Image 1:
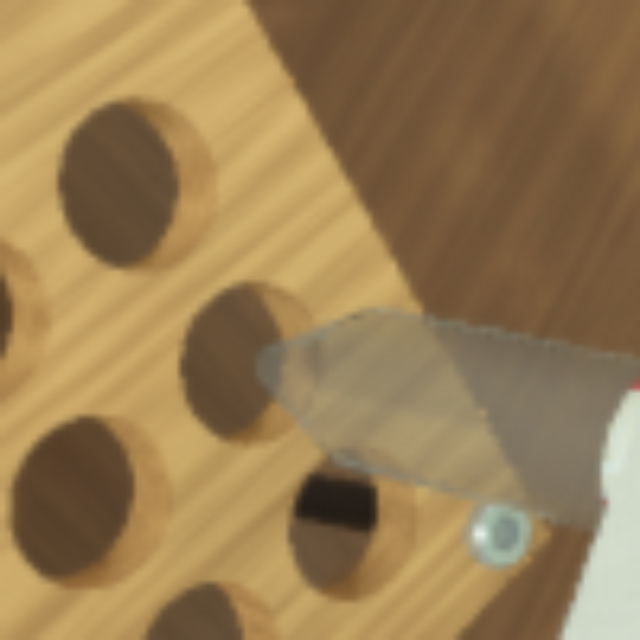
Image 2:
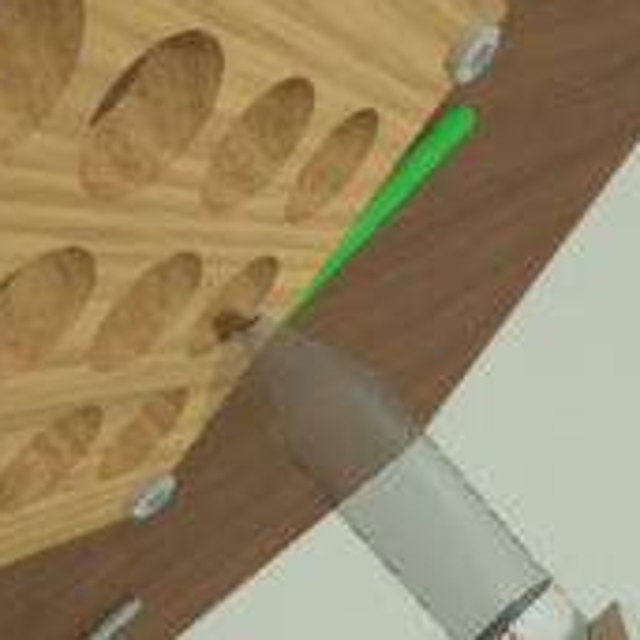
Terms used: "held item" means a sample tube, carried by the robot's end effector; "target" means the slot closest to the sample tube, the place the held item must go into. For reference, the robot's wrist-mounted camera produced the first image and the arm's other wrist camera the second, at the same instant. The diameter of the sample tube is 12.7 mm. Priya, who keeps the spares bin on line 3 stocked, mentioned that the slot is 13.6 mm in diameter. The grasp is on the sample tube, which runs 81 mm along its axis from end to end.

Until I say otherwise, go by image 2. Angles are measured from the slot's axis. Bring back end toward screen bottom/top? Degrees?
Toward screen top, 7°
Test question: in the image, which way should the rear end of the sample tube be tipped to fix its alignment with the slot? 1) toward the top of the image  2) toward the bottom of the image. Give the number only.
1
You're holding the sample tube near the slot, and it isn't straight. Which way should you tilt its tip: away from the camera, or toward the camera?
away
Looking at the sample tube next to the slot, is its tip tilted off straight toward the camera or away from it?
Its tip is tilted off toward the camera.
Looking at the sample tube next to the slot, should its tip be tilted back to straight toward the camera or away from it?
Its tip should be tilted back away from the camera.
